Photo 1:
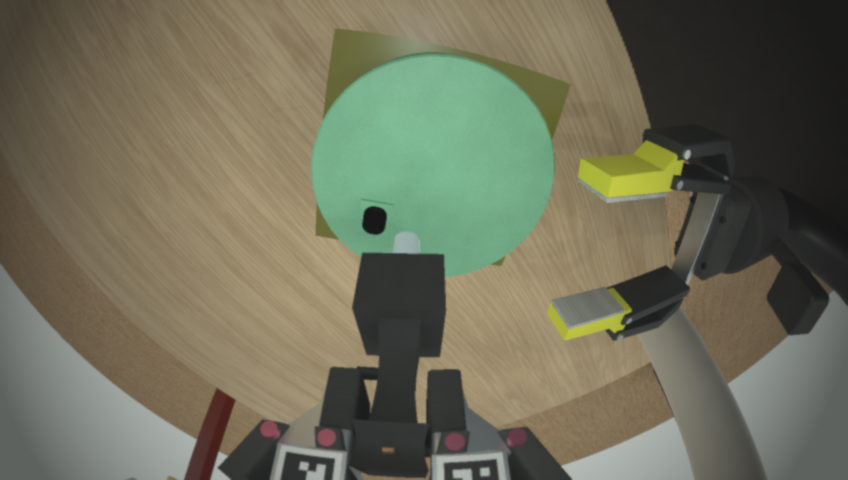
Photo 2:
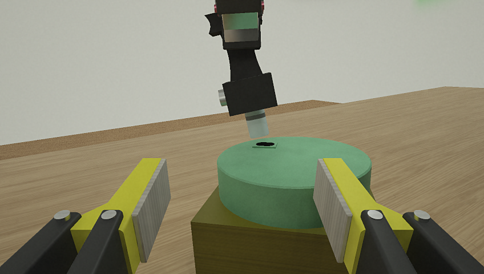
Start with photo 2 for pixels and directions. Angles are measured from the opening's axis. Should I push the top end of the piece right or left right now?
Right
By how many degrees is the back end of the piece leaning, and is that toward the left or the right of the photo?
10°, toward the left.
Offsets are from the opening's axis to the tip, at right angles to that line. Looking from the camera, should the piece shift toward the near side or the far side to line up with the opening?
Far side
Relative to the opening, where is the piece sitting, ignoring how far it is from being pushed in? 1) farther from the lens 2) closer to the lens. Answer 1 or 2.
2
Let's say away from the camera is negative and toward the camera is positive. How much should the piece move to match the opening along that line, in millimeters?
-15 mm
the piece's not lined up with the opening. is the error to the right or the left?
to the left
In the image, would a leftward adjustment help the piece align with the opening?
No
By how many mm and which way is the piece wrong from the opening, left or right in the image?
4 mm left
